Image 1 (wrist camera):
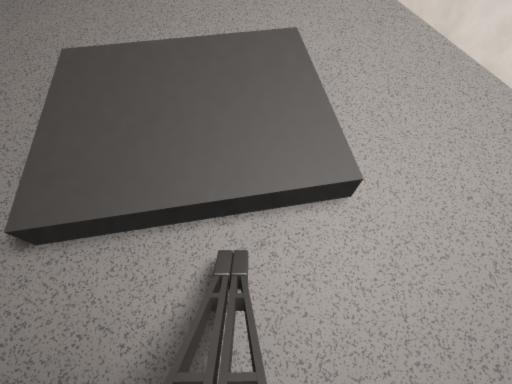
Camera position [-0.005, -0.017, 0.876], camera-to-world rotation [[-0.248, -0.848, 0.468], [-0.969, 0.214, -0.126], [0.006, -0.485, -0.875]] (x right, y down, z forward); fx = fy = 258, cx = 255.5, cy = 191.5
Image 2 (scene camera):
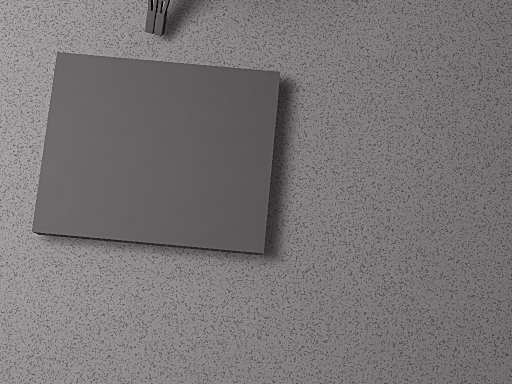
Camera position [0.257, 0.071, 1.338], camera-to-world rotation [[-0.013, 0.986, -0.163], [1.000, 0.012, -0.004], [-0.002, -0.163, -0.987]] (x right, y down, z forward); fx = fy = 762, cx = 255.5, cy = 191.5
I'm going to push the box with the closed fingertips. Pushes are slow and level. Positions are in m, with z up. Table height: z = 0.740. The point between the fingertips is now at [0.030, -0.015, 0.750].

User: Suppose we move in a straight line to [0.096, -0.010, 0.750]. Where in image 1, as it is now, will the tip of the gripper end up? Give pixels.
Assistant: [201, 153]

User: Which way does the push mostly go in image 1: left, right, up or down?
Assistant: up

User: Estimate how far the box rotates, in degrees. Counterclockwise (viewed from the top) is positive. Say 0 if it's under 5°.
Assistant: 0
